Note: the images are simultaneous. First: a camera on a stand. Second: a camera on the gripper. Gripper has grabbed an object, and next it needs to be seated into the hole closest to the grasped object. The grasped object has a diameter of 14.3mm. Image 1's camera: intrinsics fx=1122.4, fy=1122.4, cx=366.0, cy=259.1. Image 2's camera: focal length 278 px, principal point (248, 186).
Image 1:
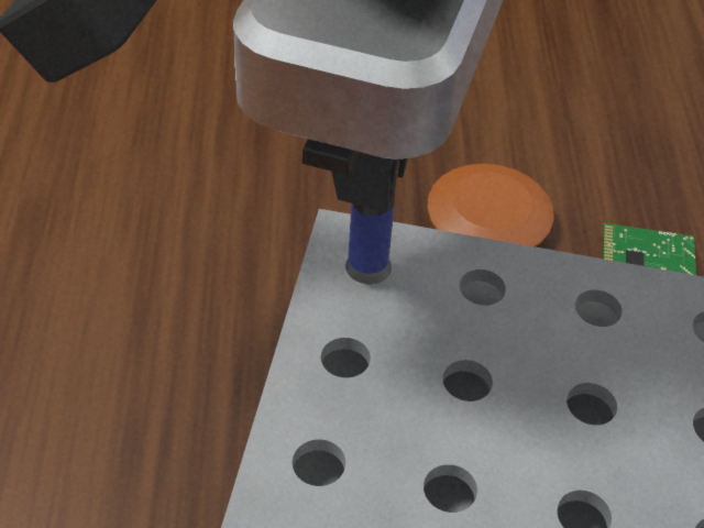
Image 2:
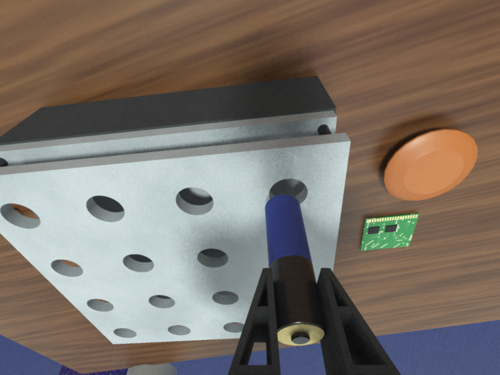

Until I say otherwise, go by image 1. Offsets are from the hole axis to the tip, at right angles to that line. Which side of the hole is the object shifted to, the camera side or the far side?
The camera side, 3.2 mm.
